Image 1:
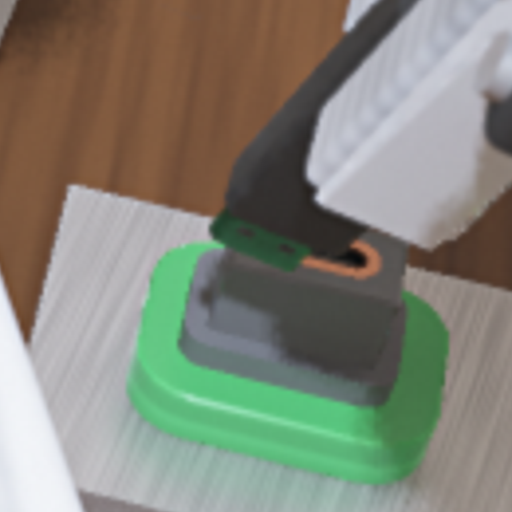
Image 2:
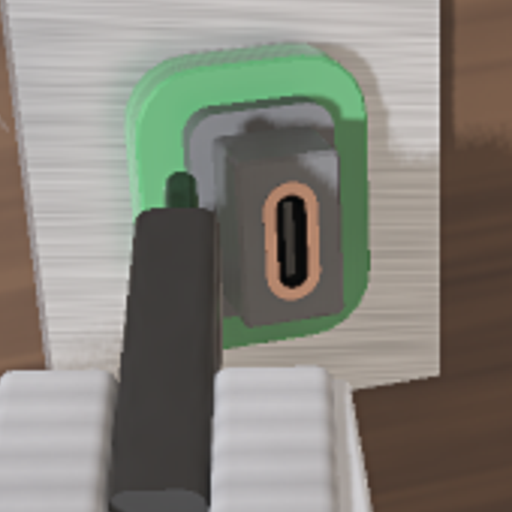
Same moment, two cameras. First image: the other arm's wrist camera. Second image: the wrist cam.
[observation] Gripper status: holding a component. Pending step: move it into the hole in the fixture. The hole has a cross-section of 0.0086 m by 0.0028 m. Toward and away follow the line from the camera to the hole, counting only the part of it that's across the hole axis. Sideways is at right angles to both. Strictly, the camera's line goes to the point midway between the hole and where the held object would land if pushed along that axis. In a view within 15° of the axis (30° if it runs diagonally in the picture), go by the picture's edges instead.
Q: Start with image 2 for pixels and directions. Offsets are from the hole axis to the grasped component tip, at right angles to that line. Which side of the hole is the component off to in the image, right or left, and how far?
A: Left, 11.3 mm

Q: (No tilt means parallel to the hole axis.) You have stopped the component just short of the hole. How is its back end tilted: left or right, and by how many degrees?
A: Left, 15.4°

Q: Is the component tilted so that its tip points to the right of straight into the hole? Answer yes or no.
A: yes

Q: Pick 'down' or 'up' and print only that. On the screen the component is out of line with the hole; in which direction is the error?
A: up

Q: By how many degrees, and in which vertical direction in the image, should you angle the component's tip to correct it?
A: 13.7° down

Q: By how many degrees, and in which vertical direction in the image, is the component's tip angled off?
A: 13.7° up

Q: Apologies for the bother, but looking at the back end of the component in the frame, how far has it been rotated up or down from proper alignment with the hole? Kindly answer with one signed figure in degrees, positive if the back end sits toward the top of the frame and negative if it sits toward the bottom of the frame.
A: -13.7°
